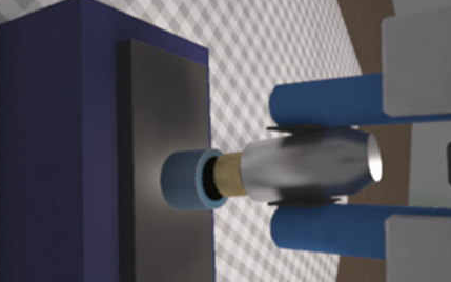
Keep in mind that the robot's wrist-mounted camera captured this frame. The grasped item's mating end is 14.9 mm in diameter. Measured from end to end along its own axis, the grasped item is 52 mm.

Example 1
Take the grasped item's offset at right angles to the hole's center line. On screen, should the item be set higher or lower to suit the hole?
lower

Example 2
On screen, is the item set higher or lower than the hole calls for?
higher

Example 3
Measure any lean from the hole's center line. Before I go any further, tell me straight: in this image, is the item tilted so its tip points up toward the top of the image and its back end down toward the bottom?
No

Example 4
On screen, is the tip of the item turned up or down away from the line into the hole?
down

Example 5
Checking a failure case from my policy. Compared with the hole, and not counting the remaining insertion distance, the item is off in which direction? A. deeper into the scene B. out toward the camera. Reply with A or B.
A
